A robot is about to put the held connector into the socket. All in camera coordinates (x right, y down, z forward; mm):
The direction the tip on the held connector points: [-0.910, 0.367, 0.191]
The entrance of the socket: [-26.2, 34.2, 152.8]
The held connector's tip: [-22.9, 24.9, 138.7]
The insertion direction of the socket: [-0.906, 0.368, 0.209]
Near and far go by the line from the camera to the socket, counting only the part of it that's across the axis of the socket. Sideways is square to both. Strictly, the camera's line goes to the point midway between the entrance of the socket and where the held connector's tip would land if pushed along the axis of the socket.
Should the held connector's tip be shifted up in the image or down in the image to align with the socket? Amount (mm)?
down, 6 mm

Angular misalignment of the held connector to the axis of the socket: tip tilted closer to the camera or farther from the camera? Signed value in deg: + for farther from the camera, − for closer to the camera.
-1

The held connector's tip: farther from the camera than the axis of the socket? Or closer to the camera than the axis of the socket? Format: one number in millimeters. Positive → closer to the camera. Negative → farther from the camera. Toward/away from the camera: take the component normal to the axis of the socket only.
13
